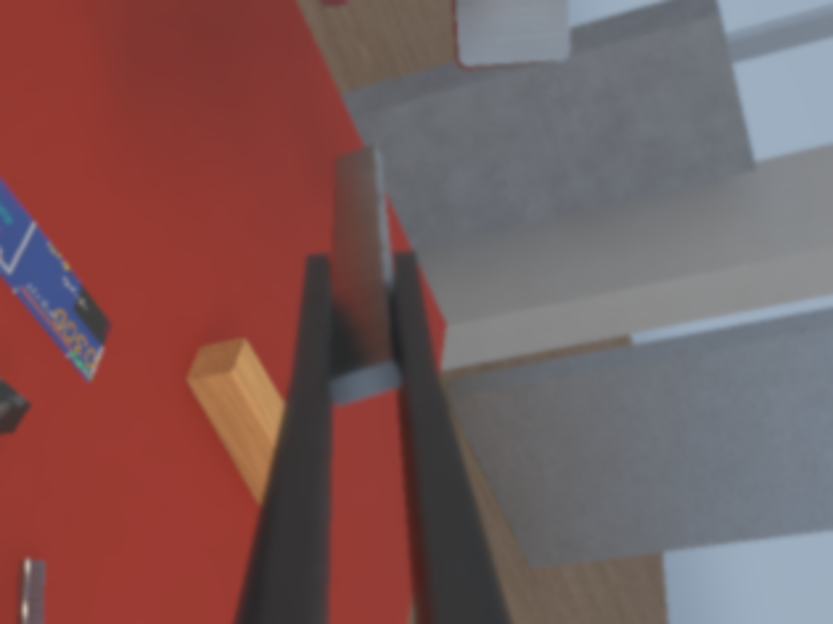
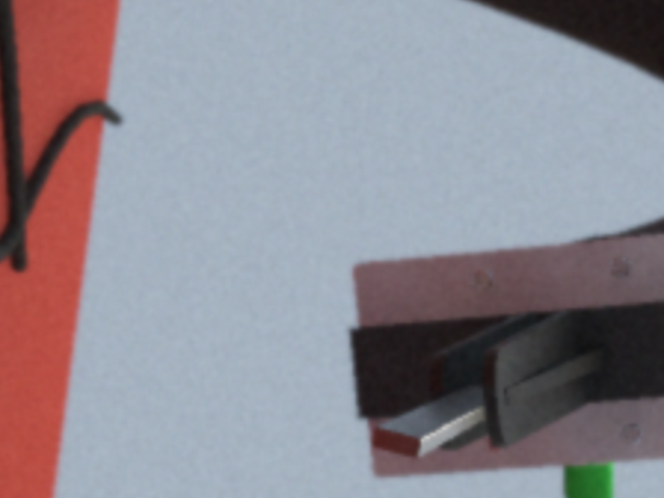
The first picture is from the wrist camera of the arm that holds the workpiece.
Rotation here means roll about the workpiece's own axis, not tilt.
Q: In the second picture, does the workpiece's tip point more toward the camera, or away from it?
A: toward
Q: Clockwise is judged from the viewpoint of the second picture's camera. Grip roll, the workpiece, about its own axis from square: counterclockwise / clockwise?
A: clockwise
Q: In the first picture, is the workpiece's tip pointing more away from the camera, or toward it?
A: away
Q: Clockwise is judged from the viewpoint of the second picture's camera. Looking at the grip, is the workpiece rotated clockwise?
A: yes
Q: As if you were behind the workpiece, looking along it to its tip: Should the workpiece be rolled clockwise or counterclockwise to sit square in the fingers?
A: clockwise
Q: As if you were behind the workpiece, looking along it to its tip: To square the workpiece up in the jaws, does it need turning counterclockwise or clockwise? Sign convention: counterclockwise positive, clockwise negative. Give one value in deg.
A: -18
